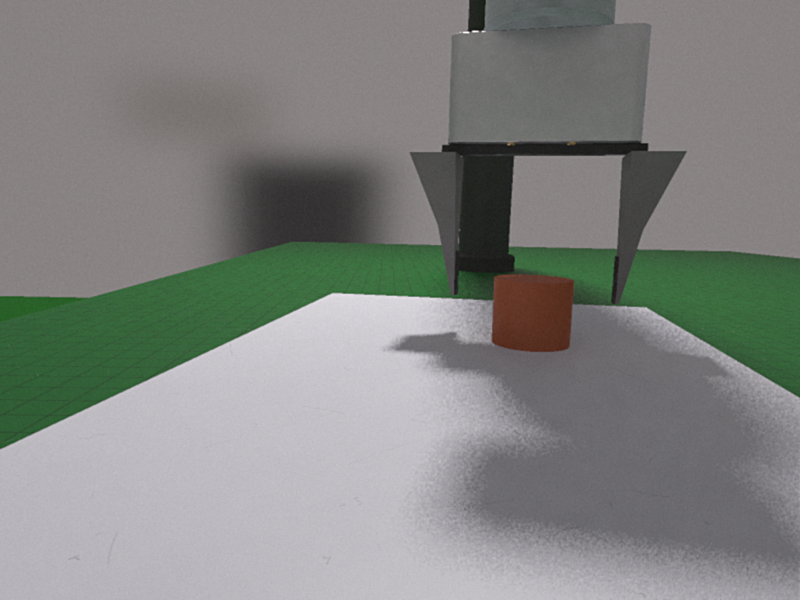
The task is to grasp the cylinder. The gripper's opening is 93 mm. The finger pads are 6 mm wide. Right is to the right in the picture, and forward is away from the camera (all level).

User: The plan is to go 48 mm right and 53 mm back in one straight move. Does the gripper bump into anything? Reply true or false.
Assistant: true
